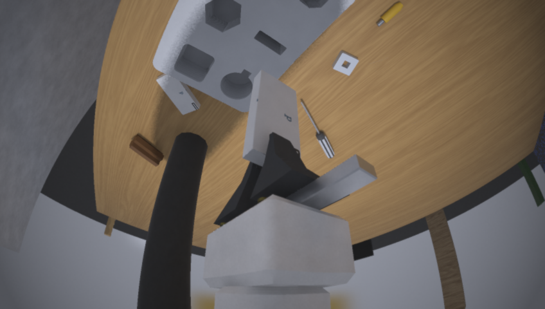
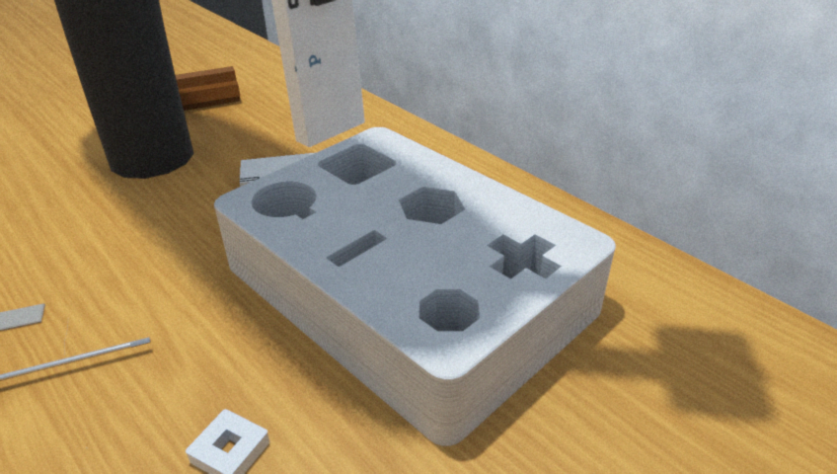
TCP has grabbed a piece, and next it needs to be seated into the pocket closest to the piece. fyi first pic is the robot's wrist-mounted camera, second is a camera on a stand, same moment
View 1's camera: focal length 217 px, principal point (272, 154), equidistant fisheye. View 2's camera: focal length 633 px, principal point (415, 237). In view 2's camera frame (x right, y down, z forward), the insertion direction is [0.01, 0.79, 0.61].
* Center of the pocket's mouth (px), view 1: (270, 43)
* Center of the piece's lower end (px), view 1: (275, 84)
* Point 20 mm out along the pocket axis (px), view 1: (270, 50)
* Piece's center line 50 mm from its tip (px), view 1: (274, 131)
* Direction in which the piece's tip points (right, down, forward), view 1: [0.03, -0.80, 0.60]
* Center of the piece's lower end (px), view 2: (331, 131)
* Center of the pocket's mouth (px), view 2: (357, 247)
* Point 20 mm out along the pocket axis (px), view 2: (354, 217)
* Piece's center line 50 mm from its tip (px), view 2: (316, 24)
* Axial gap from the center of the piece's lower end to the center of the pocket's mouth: 72.4 mm
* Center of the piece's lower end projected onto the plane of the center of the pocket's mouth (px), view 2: (343, 251)
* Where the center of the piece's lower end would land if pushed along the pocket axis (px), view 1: (274, 48)
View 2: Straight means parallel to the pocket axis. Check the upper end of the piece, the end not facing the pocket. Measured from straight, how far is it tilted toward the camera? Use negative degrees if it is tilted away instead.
-2.2°
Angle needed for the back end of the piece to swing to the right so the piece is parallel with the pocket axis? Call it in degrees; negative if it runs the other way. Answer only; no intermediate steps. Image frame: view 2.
1.7
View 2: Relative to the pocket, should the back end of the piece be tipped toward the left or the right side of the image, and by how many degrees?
Toward the right side, 1.7 degrees
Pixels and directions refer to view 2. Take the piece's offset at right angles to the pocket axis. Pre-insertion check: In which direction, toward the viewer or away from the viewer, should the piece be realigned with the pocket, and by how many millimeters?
Away from the viewer, 2.4 mm
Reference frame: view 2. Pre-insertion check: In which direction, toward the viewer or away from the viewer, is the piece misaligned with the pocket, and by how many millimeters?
Toward the viewer, 2.4 mm
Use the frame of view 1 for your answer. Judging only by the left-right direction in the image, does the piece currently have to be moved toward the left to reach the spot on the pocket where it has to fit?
Yes
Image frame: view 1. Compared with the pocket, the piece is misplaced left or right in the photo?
Right
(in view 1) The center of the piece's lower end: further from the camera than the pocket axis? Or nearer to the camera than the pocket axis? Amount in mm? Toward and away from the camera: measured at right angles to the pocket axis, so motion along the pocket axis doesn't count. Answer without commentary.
Further, 6.4 mm
